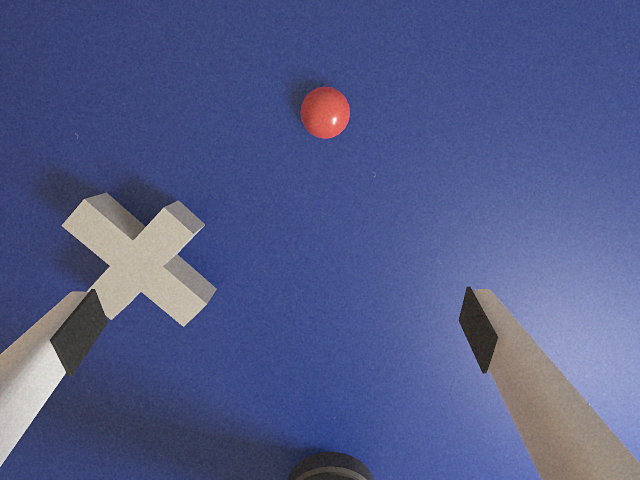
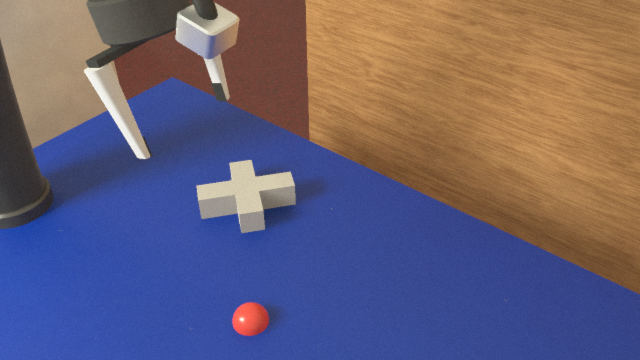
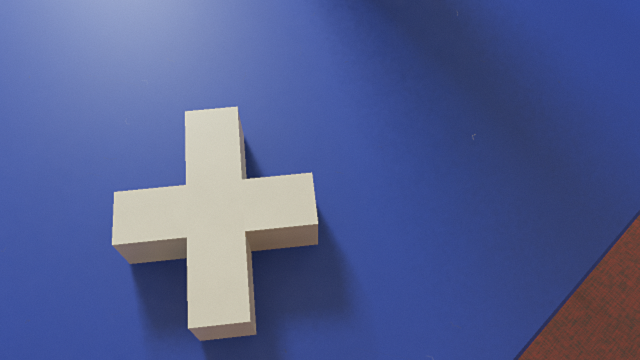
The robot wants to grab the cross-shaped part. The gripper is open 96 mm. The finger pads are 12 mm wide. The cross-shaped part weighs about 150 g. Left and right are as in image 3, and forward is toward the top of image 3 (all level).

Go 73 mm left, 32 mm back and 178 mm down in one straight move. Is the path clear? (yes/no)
yes
